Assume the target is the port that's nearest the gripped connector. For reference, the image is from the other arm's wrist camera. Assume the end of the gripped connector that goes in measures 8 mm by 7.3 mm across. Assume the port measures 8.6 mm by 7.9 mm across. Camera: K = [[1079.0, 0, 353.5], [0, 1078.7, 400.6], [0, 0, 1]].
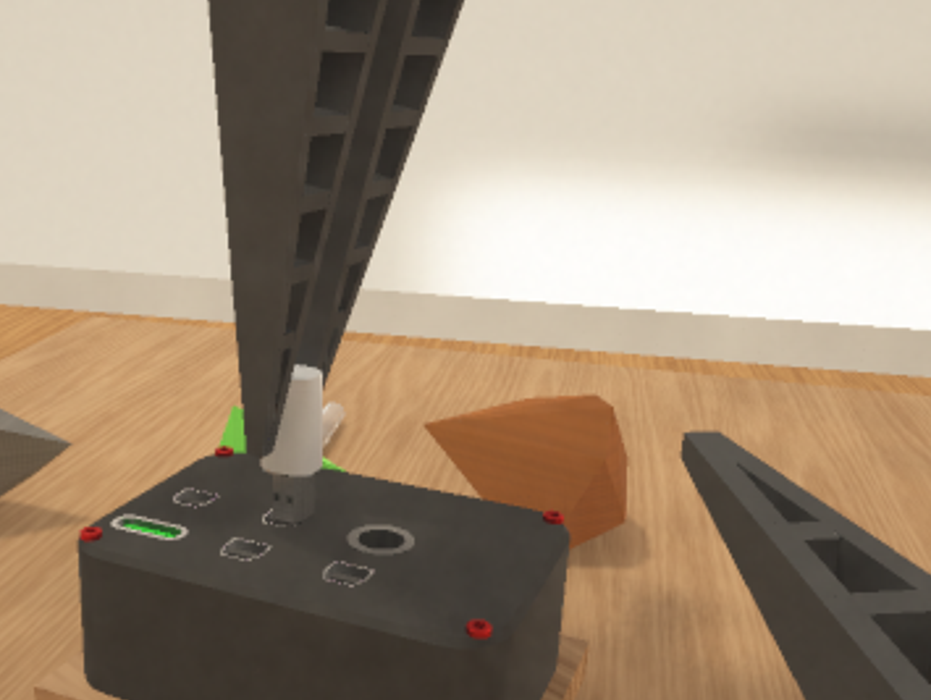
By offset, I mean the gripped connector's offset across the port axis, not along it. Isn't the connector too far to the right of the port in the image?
Yes
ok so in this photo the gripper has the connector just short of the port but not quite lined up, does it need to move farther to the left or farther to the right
farther to the left
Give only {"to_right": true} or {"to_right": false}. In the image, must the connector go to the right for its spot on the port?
{"to_right": false}
